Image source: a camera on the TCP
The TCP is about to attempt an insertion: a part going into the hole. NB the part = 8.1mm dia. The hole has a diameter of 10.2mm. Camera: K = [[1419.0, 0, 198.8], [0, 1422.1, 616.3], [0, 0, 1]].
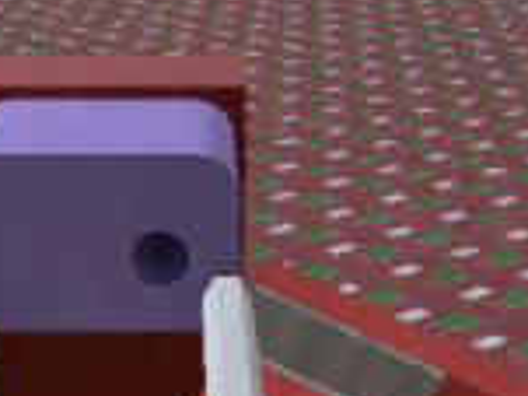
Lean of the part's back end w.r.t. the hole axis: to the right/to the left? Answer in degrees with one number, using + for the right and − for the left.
+0.1
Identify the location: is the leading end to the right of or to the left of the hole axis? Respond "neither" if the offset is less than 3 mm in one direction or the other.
Right
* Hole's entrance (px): [160, 260]
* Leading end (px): [224, 266]
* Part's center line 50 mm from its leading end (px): [233, 376]
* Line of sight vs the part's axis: 18.3 deg
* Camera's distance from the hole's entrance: 26.5 cm
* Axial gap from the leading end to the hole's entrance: 7 mm
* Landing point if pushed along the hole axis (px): [223, 254]
